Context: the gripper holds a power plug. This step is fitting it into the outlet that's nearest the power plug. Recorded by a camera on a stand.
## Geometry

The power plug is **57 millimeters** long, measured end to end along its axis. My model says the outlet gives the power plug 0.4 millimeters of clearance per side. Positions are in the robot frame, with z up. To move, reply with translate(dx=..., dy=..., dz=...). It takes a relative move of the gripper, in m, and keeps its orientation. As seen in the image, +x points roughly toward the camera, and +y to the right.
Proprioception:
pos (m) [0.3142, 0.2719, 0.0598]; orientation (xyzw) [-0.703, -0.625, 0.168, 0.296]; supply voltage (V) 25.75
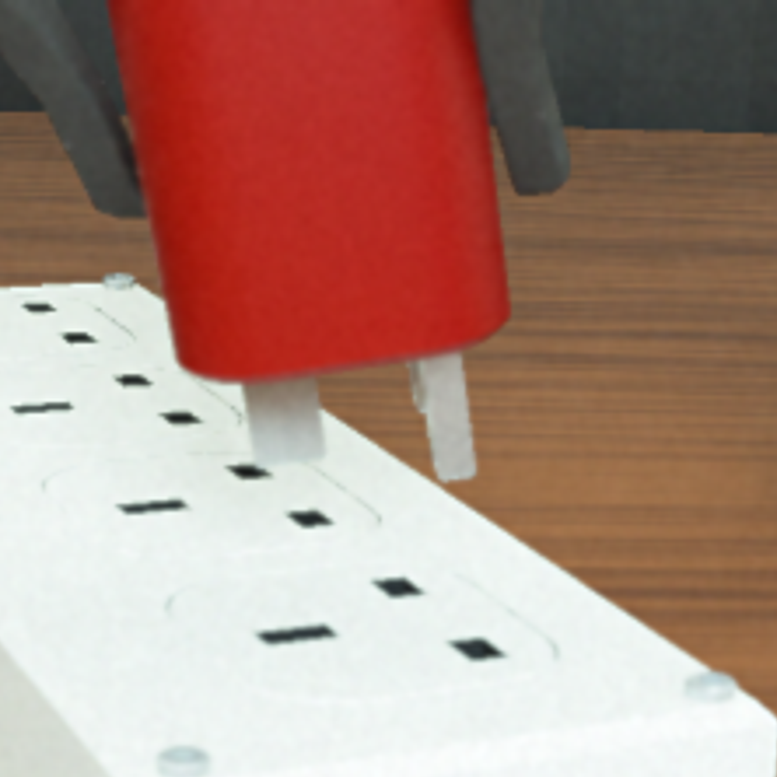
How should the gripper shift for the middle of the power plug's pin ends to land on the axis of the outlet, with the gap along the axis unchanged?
translate(dx=0.0041, dy=0.0007, dz=0.0000)

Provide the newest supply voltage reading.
25.75 V
